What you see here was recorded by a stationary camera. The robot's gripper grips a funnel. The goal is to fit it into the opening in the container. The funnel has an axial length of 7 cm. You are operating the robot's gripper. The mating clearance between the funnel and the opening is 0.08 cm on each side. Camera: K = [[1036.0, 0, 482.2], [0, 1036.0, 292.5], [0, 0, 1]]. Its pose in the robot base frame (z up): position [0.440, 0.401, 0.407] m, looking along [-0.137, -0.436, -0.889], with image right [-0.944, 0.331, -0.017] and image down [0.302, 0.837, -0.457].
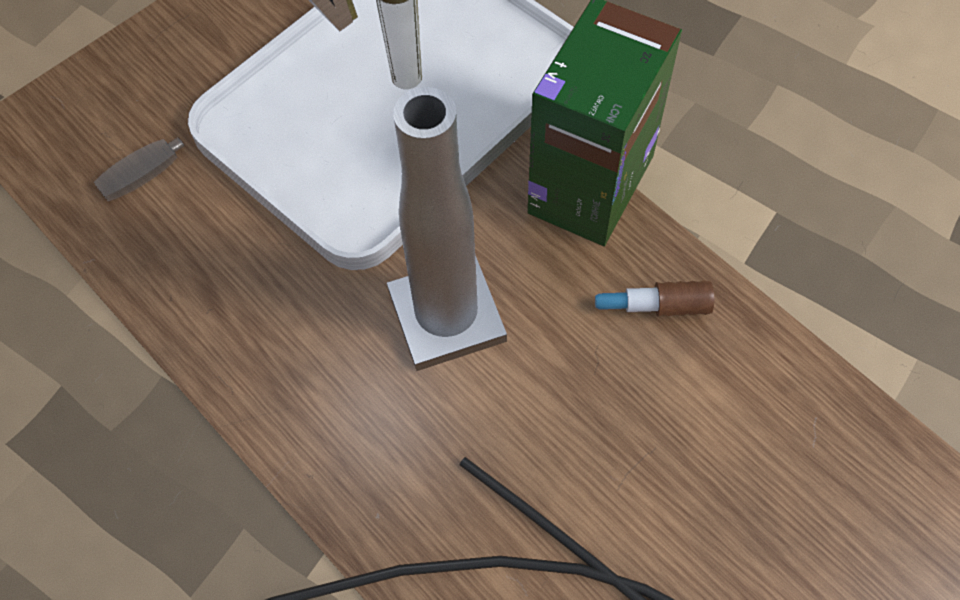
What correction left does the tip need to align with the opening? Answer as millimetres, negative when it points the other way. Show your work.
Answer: Tip at (406, 77), opening at (424, 112)
Gap along the axis ≈ 9.9 mm
Pushed straight in, it lands at (409, 97)
Its miss has a component of 13.4 px left
Scale that way ≈ 3.2 px/mm
Offset = 13.4 / 3.2 = 4.2 mm
Answer: -4.2

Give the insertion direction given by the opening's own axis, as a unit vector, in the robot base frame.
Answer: [0.00, 0.00, -1.00]

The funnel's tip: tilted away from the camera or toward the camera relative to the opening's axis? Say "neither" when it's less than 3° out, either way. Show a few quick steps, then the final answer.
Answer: If it were straight, the funnel would be seen about 39° from end-on
It's seen about 39° from end-on
Its back end leans 39 - 39 = 0°
Answer: neither

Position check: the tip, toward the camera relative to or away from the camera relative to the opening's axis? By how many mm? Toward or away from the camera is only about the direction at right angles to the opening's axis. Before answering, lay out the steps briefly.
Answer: Tip at (406, 77), opening at (424, 112)
Gap along the axis ≈ 9.9 mm
Pushed straight in, it lands at (409, 97)
Its miss has a component of 16.5 px away from the camera
Scale that way ≈ 2.57 px/mm
Offset = 16.5 / 2.57 = 6.4 mm
Answer: Away, 6.4 mm

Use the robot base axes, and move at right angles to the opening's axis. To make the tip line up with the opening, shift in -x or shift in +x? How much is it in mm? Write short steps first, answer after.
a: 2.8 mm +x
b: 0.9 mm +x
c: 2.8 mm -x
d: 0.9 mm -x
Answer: Move right ≈ 4.2 mm, along [-0.98, 0.21, 0.00]
Move away from the camera ≈ -6.4 mm, along [-0.21, -0.98, 0.00]
x: 4.2 × -0.98 + -6.4 × -0.21 = -2.8 mm
Answer: c

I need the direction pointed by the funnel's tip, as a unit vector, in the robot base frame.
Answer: [0.00, 0.00, -1.00]

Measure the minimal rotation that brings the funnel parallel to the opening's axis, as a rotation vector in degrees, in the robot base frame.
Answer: [0, 0, 0]
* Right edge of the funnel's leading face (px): (422, 75)
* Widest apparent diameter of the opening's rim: 43 px
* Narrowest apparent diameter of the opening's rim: 35 px
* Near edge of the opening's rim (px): (426, 129)
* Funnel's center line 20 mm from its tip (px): (401, 32)
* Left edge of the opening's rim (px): (403, 114)
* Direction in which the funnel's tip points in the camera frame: [0.02, 0.46, 0.89]
